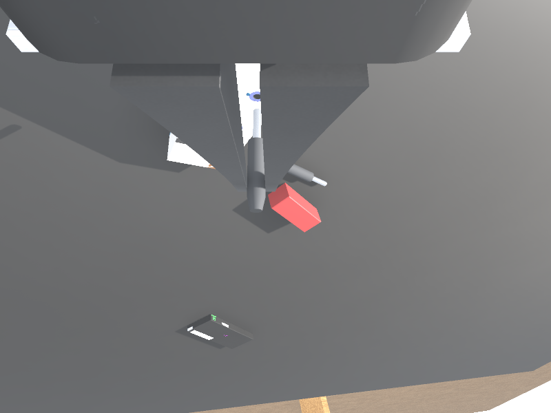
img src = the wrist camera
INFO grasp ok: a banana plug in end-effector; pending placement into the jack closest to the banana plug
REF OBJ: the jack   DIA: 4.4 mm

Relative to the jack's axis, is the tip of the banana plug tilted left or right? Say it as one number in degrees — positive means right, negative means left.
0
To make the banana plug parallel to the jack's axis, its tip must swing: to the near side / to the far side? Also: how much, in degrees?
0°
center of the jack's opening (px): [257, 96]
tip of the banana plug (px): [257, 110]
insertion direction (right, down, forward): [0.00, -0.95, 0.32]
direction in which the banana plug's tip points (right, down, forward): [0.00, -0.94, 0.33]
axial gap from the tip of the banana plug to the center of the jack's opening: 8 mm
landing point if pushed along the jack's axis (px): [257, 96]
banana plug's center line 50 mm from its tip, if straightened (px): [255, 204]
